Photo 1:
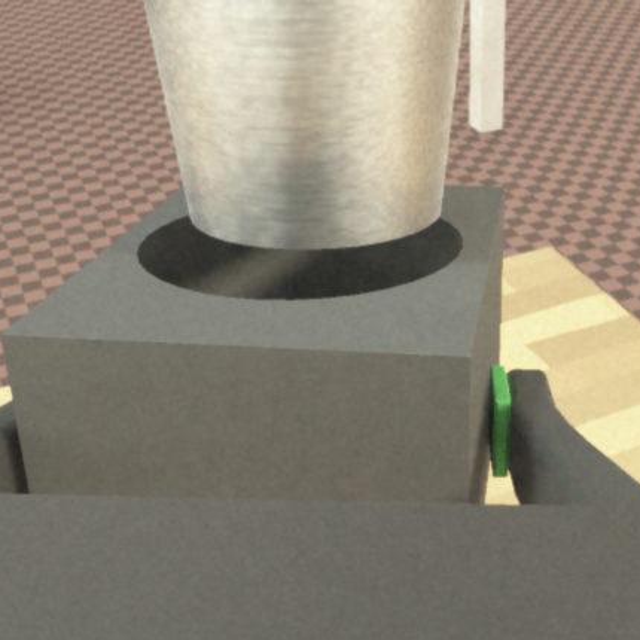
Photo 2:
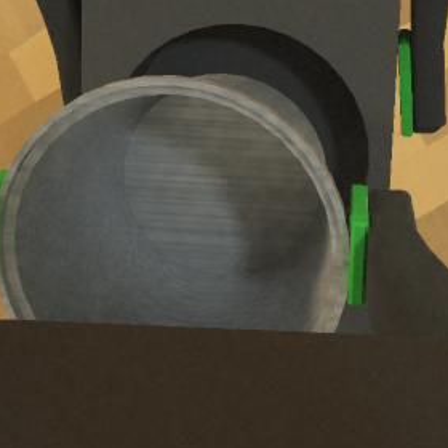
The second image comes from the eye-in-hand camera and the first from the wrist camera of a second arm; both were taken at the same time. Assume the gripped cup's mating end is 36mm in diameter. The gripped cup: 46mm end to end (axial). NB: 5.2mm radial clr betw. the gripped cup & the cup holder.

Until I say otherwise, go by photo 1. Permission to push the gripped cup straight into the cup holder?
Yes. It's lined up and straight, so push it straight in.
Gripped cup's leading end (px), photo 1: [317, 209]
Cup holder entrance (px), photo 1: [303, 241]
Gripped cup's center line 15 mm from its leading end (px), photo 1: [312, 105]
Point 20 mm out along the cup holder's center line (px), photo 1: [295, 101]
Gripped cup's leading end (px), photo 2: [223, 177]
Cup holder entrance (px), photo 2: [236, 156]
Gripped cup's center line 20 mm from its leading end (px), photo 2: [203, 207]
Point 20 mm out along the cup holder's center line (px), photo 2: [218, 183]
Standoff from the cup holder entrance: 4 mm
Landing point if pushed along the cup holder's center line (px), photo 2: [226, 172]
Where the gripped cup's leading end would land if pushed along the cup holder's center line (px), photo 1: [318, 235]
